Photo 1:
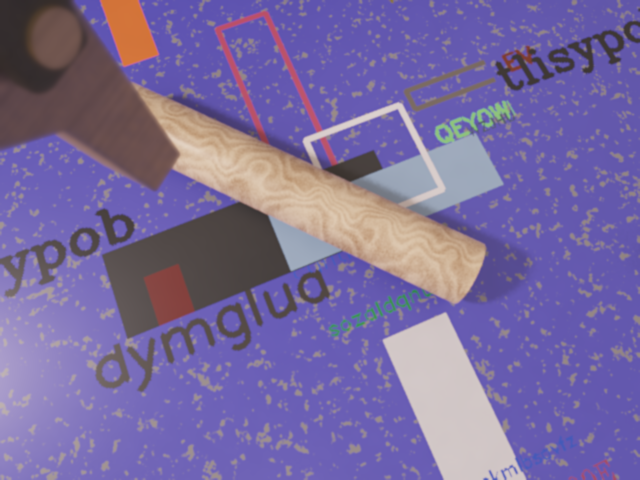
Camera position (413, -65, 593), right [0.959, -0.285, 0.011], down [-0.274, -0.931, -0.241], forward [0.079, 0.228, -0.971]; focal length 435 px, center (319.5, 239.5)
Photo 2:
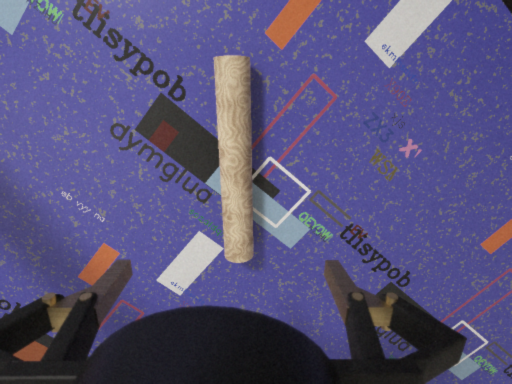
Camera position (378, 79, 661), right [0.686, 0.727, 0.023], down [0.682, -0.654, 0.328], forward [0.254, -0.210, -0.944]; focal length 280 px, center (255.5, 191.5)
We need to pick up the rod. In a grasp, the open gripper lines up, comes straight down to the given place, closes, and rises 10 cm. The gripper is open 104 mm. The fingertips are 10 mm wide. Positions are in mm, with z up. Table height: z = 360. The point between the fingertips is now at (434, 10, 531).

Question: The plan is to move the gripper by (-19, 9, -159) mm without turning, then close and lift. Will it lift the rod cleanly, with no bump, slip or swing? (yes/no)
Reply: yes

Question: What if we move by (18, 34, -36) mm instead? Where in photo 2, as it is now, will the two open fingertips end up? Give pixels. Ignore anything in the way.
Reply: (209, 220) and (367, 221)

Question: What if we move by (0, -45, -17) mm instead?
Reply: (97, 294) and (263, 294)

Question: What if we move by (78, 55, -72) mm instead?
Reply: (287, 234) and (414, 235)

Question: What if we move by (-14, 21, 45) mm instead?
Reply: (86, 281) and (376, 281)
